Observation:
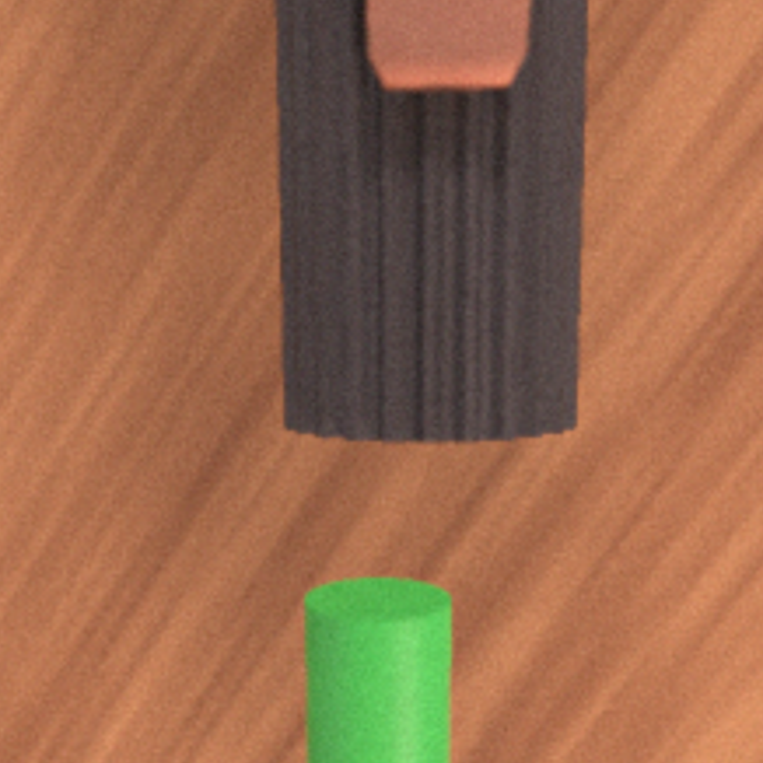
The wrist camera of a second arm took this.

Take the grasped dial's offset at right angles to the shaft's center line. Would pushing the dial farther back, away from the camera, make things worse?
Yes
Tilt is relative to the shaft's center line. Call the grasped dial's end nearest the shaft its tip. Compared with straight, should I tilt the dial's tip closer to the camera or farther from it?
Farther from the camera.
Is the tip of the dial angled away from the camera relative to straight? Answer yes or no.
no
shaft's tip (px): x=378, y=598
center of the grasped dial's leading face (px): x=430, y=425
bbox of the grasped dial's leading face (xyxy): [295, 410, 565, 442]
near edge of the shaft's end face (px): x=376, y=621
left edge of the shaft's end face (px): x=304, y=598
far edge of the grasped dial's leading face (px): x=428, y=410
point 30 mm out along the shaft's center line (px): x=378, y=17
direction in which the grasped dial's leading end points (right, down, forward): [0.00, 0.95, 0.30]
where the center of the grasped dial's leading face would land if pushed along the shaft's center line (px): x=428, y=562
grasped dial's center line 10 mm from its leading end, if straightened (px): x=432, y=246
